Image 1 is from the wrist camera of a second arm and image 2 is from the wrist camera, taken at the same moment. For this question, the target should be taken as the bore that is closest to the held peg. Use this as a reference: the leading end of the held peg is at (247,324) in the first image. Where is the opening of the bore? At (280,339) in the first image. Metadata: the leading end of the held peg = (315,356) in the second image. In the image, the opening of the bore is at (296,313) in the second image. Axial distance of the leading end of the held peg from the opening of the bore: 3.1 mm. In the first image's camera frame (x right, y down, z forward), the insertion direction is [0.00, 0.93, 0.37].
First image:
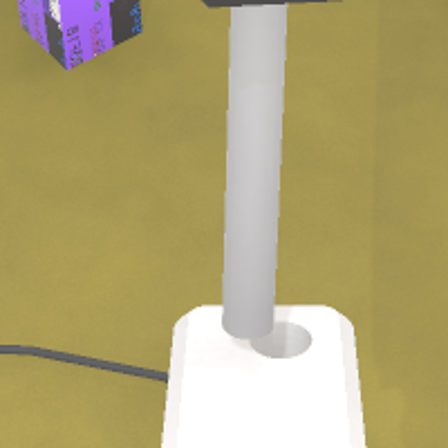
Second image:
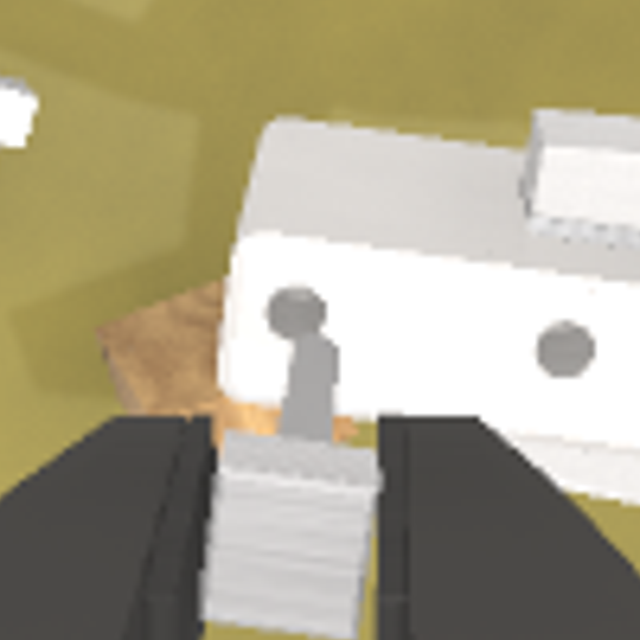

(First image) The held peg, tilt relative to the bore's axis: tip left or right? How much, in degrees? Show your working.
Tip at (247,324)
20 mm back along its center line: (255,114)
If it were straight, that would be at (246,116)
The difference has a component of 8.4 px right
At about 12.32 px/mm, that's 8.4 / 12.32 = 0.7 mm
Its tail end leans asin(0.7 / 20) = 2° that way, so its tip points left
Final answer: 2° left
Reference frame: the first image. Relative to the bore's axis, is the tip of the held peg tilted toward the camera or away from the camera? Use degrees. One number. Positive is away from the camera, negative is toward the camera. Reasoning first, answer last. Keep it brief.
If it were straight, the held peg would be seen about 55° from end-on
It's seen about 56° from end-on
Its tail end leans 56 - 55 = 1° away from the camera, so its tip points toward the camera
Final answer: -1
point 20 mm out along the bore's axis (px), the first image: (281,138)
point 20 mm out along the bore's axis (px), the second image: (287,381)
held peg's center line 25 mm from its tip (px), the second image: (303,439)
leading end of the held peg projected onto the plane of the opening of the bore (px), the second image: (316,346)
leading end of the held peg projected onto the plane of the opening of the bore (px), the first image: (248,354)
